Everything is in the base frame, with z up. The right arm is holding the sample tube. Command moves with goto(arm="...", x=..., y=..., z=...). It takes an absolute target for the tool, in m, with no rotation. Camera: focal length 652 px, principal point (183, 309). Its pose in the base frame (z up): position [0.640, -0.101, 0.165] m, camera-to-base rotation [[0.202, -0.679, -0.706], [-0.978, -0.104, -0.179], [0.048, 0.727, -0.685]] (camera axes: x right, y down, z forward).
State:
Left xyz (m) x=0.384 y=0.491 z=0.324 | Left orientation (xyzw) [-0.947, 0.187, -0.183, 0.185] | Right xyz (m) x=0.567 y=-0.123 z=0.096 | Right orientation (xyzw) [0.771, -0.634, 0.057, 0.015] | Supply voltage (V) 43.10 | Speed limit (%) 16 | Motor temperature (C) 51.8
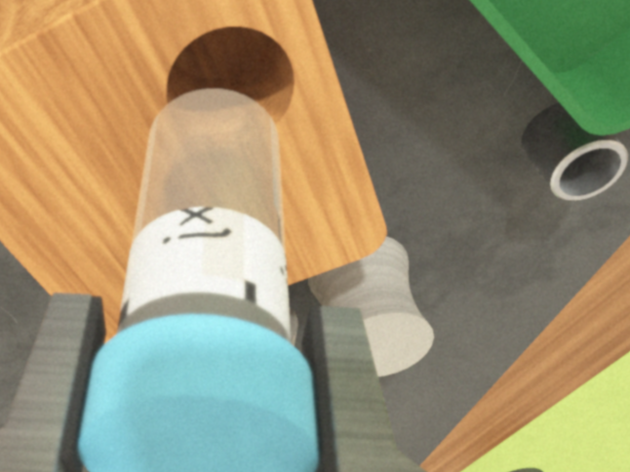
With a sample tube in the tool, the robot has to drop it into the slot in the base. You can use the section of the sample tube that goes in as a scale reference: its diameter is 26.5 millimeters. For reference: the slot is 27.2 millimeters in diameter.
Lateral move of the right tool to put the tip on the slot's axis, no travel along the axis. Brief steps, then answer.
Now at x=0.567 y=-0.123 z=0.096
Move by x=0.006 y=-0.003 z=0.000
x: 0.567 + 0.006 = 0.573
y: -0.123 - 0.003 = -0.126
z: 0.096 + 0.000 = 0.096
Final answer: goto(arm="right", x=0.573, y=-0.126, z=0.096)
